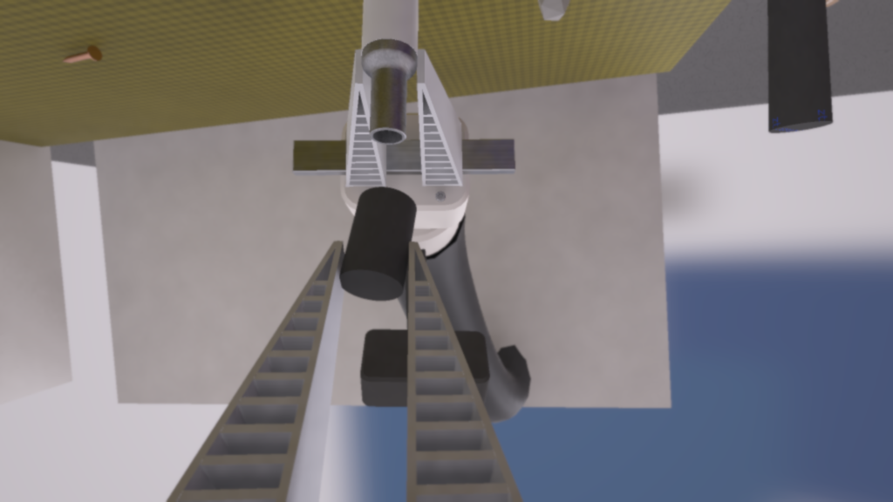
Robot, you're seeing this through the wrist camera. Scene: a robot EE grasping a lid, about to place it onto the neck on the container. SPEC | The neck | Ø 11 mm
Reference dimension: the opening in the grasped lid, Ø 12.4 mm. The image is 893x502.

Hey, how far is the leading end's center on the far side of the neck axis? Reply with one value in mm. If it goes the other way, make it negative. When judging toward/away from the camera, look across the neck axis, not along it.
+1
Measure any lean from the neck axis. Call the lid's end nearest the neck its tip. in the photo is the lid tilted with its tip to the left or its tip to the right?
right
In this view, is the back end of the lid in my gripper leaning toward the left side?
Yes
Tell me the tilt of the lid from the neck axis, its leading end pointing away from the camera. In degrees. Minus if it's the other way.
+19
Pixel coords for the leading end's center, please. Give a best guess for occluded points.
(387, 205)
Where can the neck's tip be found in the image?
(387, 136)
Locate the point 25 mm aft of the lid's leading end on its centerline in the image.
(372, 279)
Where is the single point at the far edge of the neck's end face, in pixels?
(387, 144)
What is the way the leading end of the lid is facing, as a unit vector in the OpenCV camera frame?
[0.11, -0.85, 0.52]
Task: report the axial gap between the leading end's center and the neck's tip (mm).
21 mm
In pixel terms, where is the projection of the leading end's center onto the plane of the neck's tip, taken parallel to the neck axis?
(389, 138)
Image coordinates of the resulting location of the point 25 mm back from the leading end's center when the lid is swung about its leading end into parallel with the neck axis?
(385, 289)
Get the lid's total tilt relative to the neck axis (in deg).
21°
